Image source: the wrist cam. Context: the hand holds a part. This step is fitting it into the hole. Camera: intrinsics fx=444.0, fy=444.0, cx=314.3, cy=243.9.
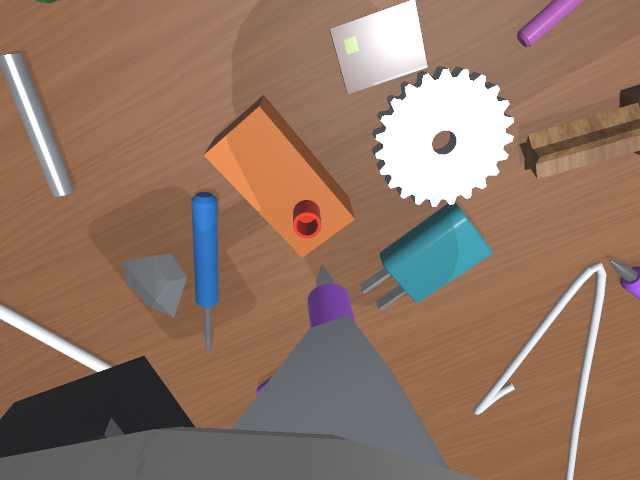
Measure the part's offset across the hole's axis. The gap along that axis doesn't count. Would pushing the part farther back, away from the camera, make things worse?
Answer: Yes

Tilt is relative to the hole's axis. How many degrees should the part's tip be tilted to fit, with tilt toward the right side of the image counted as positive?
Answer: 3°

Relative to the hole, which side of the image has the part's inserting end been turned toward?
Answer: Left

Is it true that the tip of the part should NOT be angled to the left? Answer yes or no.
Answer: yes

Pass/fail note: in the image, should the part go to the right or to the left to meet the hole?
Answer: To the left

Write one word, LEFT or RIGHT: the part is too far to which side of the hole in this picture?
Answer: RIGHT

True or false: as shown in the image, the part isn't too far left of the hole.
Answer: True

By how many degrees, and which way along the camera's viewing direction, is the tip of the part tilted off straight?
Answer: 6° toward the camera
